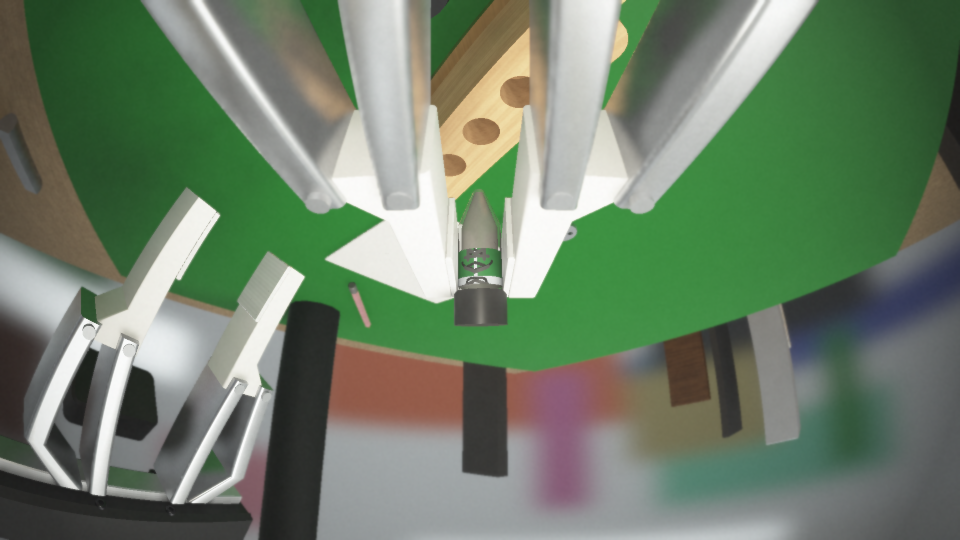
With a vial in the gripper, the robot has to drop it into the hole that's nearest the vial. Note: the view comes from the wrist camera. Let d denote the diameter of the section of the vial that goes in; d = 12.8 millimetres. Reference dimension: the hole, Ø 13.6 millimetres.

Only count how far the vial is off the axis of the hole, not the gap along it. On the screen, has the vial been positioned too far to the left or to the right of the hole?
It has been positioned too far to the left.
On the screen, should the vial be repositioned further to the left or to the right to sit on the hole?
It should be repositioned further to the right.
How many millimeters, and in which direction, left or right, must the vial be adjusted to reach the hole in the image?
0.9 mm, right
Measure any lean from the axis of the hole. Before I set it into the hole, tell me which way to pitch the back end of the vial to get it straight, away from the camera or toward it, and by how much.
Toward the camera by 14°
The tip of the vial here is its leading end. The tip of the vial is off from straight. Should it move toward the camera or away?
away
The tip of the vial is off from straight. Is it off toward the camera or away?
toward
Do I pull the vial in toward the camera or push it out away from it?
Push it out away from the camera, 0.9 mm.
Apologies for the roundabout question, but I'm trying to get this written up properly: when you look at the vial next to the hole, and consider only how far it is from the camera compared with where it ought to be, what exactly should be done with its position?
Move it farther from the camera
